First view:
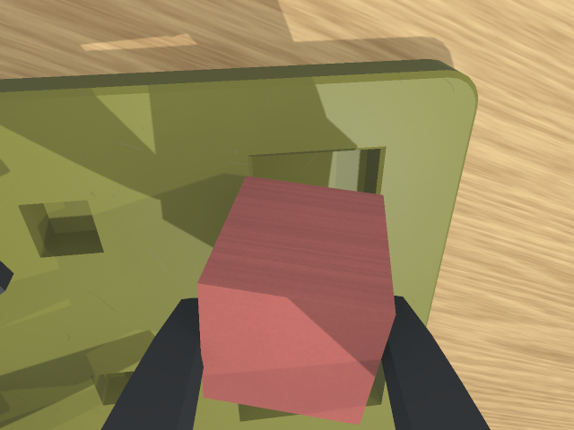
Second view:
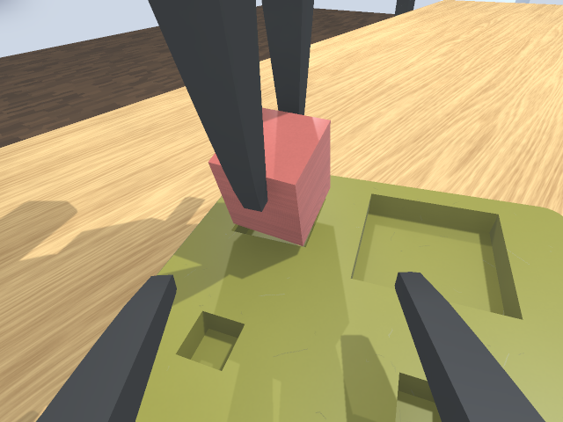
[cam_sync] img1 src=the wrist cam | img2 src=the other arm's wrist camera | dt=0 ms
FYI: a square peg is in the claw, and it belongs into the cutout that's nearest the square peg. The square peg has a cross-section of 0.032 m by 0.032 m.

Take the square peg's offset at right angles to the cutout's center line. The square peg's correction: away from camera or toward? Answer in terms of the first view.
Toward the camera.
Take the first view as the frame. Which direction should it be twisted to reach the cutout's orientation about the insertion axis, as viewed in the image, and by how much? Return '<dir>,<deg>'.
counterclockwise,6
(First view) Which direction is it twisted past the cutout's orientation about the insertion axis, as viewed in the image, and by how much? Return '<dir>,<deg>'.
clockwise,6
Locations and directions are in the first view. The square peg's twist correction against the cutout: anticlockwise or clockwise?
The twist correction is anticlockwise.
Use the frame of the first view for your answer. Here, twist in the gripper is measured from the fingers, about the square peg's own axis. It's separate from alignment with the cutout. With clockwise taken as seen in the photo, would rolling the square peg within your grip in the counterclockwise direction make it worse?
No
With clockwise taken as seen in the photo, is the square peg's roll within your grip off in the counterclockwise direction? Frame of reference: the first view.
No
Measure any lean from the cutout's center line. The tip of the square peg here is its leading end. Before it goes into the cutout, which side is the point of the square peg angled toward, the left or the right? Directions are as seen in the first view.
It's angled toward the right.
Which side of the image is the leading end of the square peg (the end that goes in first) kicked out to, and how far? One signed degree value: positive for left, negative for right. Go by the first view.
-14°
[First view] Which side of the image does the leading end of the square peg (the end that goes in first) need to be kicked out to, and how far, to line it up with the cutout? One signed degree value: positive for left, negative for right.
14°
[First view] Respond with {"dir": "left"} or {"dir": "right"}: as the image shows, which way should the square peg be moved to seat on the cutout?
{"dir": "right"}
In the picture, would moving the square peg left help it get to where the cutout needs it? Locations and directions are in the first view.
No
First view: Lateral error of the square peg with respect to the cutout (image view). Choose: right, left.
Left
